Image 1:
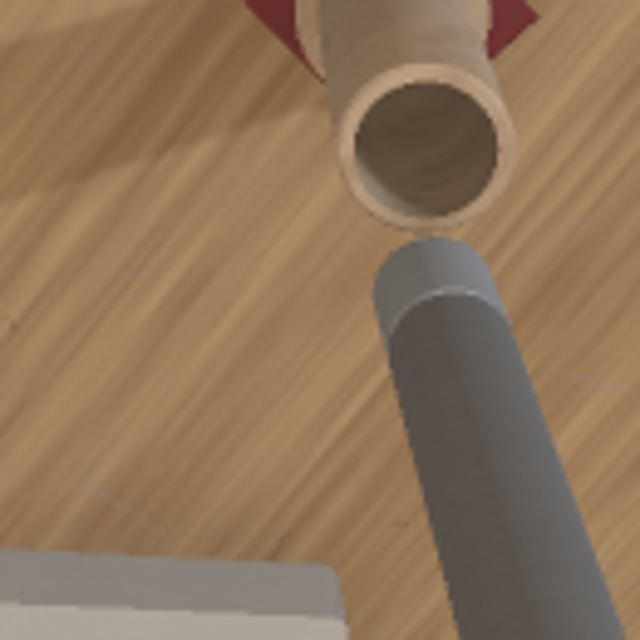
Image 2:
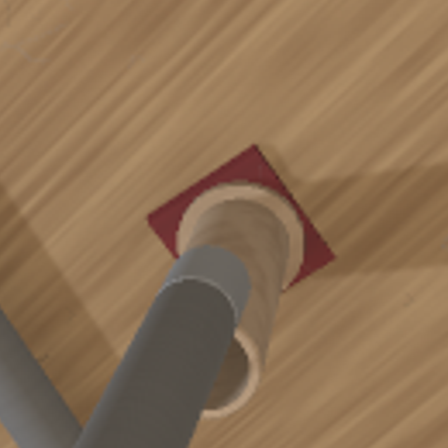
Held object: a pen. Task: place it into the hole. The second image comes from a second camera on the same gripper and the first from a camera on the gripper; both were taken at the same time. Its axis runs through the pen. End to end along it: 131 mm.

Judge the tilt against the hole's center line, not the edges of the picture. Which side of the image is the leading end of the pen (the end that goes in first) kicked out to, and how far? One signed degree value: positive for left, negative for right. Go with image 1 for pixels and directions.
2°
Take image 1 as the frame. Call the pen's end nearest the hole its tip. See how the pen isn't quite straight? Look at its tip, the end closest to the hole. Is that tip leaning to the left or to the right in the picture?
Left
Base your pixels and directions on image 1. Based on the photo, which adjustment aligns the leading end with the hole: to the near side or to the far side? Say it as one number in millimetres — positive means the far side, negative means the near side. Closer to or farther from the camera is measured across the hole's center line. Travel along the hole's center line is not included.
-11.6
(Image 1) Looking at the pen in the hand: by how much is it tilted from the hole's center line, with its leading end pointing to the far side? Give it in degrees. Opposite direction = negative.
-2
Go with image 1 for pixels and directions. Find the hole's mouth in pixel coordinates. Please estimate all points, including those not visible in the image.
(426, 150)
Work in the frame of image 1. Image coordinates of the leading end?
(431, 288)
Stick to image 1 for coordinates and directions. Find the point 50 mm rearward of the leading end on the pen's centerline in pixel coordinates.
(522, 577)
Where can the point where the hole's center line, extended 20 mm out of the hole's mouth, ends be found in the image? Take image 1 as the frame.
(446, 232)
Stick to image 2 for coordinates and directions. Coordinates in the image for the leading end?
(210, 281)
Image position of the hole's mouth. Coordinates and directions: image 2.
(203, 368)
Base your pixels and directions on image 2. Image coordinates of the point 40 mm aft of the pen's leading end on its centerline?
(147, 416)
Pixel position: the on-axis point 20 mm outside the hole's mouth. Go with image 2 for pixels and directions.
(180, 441)
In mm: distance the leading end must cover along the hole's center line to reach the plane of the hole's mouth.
0.4 mm
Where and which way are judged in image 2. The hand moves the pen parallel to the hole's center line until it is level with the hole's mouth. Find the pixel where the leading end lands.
(211, 280)
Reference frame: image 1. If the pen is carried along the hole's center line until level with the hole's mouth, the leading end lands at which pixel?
(431, 286)
